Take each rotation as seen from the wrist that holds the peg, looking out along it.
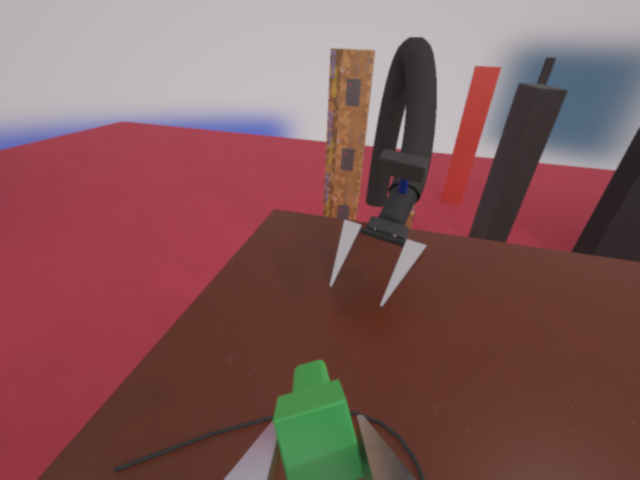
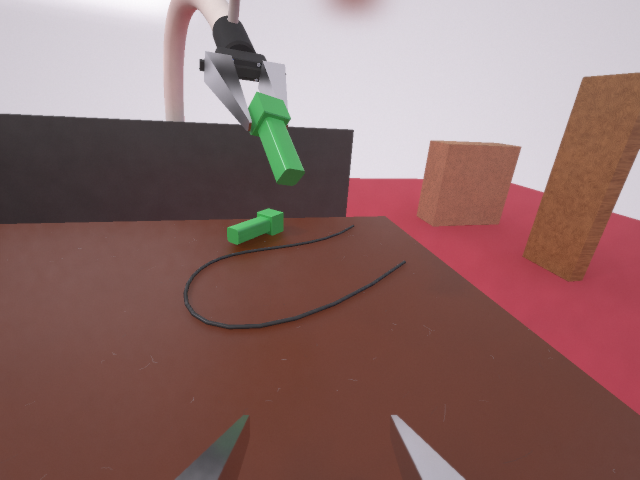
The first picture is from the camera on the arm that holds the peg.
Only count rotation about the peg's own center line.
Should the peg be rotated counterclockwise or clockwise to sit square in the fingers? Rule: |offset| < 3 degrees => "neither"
Clockwise

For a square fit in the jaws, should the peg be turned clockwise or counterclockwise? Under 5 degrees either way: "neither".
Clockwise
